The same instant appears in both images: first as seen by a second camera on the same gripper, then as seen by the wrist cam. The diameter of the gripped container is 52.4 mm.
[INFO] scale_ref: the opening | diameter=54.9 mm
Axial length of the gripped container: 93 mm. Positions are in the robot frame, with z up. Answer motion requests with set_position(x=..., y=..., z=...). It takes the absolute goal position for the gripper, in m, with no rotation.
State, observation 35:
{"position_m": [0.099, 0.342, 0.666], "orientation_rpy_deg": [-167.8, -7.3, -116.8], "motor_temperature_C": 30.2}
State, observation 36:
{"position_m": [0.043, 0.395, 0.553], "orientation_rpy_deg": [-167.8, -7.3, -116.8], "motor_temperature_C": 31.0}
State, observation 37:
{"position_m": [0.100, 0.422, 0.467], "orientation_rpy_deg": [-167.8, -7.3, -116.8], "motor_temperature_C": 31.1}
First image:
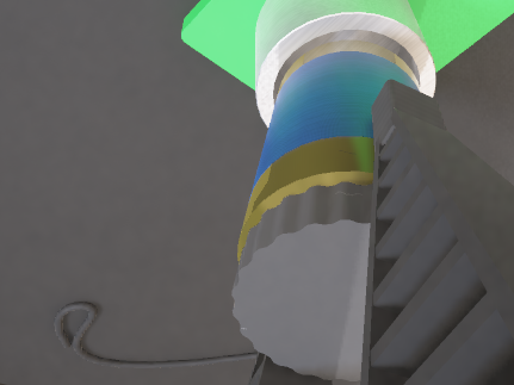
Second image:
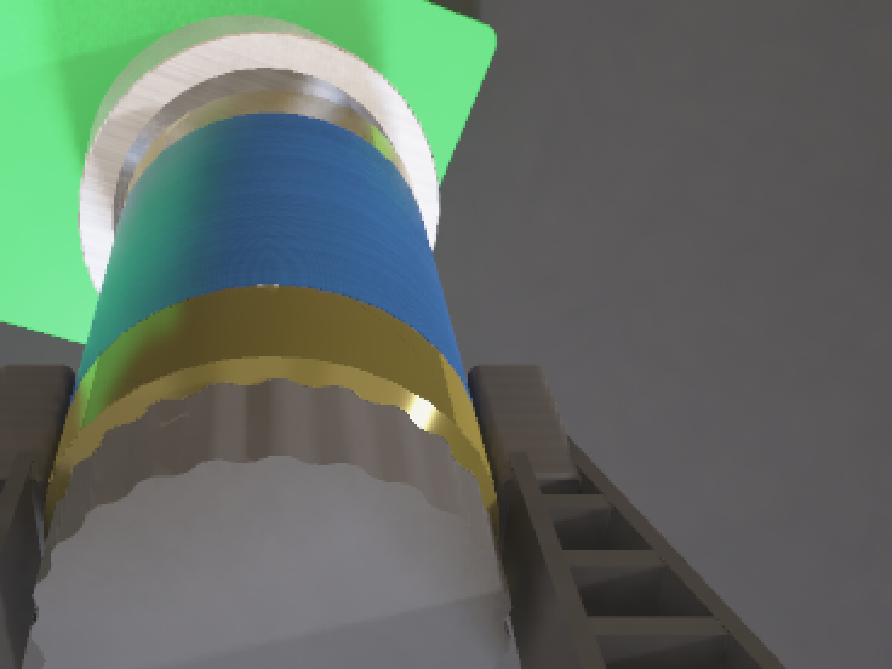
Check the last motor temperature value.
31.1 C
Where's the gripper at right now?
[0.100, 0.422, 0.467]
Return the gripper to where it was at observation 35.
set_position(x=0.099, y=0.342, z=0.666)
